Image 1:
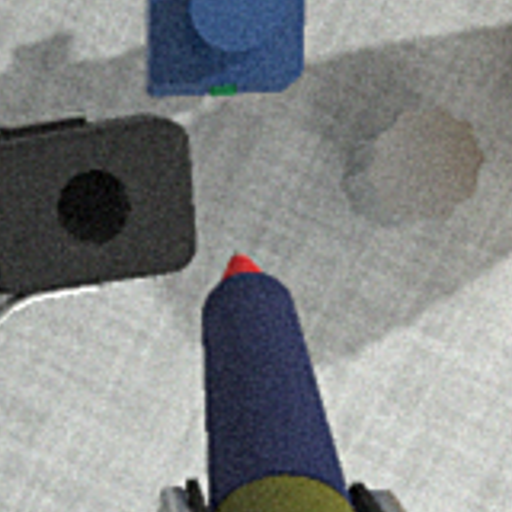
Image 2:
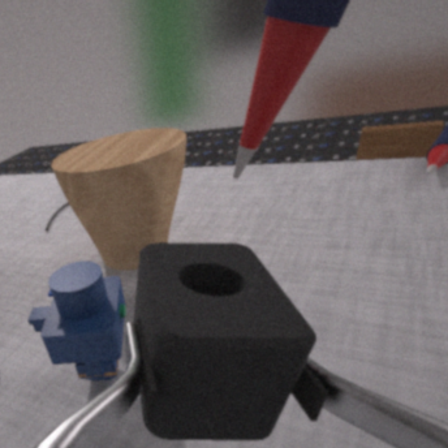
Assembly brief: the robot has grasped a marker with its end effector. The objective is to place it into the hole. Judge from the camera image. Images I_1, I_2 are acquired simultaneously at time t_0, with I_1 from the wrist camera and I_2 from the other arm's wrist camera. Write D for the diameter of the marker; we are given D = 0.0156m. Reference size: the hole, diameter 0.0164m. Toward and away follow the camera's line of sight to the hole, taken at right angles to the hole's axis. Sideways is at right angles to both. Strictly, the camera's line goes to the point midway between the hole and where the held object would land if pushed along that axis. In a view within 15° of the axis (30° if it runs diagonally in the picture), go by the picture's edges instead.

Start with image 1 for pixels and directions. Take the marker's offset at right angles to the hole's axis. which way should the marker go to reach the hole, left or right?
left
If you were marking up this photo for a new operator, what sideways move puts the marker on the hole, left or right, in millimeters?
Left, 29 mm
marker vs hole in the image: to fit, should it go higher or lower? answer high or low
high
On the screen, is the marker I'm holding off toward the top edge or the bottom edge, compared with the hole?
bottom
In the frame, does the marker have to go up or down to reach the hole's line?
It has to go up in the frame.
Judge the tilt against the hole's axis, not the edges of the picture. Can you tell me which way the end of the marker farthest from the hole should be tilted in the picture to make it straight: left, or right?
Right
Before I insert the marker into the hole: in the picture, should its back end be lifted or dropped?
Lifted
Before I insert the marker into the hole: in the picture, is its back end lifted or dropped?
Dropped
